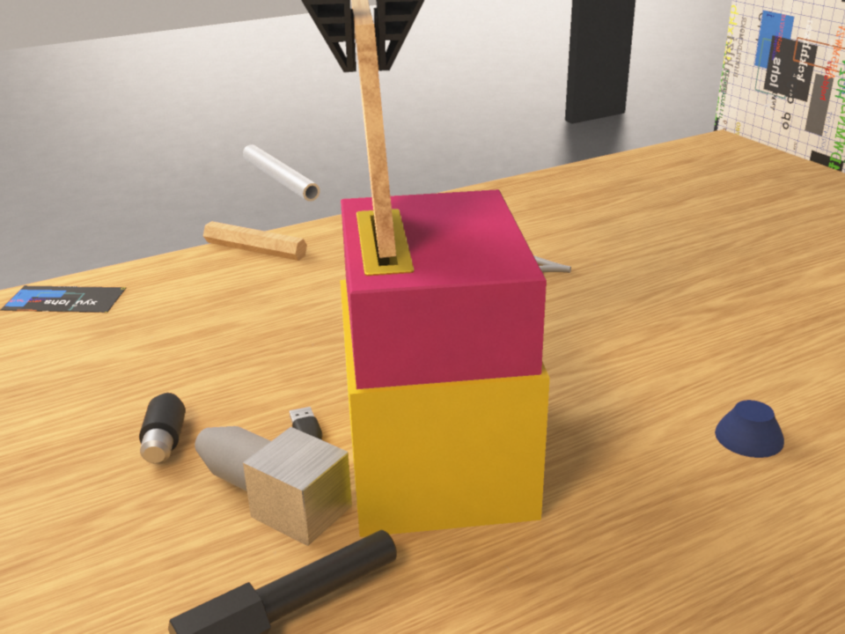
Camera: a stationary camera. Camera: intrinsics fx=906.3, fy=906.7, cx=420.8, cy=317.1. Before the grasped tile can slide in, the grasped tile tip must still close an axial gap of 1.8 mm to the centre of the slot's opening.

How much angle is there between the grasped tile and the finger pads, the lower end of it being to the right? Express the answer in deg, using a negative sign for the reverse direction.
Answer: 3

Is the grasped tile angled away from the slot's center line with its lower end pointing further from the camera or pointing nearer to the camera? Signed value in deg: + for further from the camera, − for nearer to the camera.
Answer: 0

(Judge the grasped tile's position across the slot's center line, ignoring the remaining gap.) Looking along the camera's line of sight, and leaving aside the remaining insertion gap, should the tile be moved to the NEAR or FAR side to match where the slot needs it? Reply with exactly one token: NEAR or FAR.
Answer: NEAR

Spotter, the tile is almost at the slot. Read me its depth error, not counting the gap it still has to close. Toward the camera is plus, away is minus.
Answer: -3.8 mm

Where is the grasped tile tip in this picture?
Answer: (384, 231)

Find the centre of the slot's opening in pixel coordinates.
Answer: (383, 238)

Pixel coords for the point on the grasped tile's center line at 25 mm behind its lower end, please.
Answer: (378, 178)

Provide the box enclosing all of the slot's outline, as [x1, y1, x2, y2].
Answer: [369, 214, 398, 266]

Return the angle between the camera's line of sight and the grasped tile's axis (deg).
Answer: 66

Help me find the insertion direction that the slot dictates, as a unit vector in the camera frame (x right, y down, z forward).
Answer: [0.02, 0.87, 0.49]

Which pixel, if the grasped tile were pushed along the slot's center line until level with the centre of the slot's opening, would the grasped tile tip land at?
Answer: (384, 235)

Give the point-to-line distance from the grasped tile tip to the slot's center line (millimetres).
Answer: 3.8
